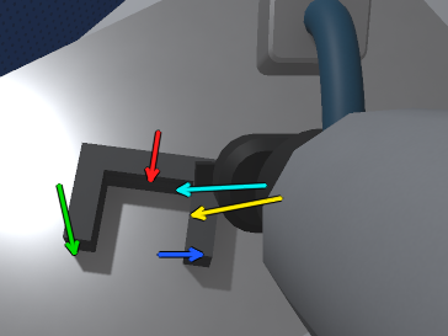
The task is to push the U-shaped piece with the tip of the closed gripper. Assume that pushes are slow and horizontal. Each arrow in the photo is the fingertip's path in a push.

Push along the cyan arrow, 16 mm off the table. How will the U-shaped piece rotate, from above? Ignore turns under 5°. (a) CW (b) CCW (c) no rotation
c

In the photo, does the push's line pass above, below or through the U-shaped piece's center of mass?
Through it

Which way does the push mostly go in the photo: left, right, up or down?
left

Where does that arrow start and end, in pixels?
From [264, 185] to [178, 190]
